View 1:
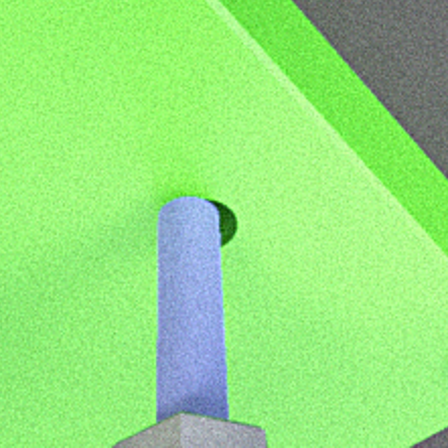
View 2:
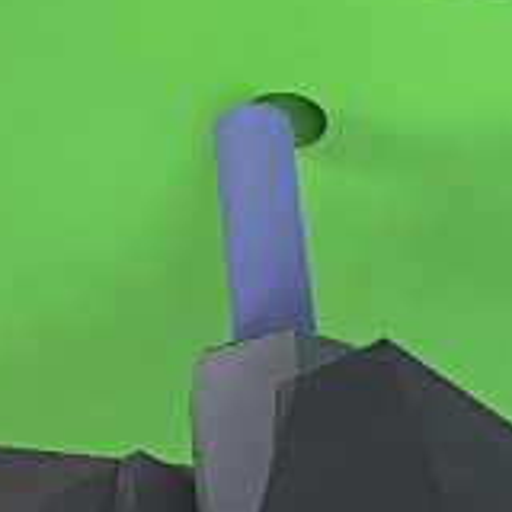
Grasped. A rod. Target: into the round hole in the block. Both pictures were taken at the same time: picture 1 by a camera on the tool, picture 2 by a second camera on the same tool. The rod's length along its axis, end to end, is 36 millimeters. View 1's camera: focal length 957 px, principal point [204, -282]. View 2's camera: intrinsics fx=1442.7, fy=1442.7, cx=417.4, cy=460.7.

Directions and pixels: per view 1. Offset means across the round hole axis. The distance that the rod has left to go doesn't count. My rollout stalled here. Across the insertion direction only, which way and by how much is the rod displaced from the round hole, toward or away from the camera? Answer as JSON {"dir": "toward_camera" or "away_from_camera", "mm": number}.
{"dir": "toward_camera", "mm": 1.8}
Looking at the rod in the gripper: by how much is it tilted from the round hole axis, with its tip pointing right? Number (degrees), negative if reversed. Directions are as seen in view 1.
-3
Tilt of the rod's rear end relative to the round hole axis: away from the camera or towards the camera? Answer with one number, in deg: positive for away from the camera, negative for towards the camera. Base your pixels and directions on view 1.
+9
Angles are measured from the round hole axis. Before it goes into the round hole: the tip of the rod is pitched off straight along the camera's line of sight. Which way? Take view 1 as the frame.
Toward the lens
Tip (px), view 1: [188, 215]
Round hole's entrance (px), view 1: [205, 225]
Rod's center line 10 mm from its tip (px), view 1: [190, 319]
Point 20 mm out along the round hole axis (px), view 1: [204, 431]
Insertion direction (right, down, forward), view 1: [0.01, -0.30, 0.95]
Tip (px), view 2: [251, 125]
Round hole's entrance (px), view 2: [285, 121]
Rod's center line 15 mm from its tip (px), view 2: [270, 301]
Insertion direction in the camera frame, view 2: [0.00, -0.88, 0.48]
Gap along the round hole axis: 0.6 mm
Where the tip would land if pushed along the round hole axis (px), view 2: [251, 119]
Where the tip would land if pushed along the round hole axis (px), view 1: [188, 210]
